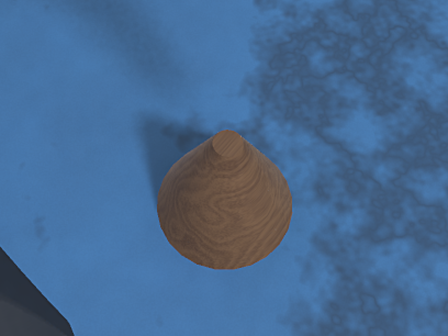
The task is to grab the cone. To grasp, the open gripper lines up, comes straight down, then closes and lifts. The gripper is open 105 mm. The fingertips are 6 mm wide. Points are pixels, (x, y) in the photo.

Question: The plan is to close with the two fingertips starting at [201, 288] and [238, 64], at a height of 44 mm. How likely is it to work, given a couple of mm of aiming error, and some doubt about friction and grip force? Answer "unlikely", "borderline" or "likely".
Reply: likely
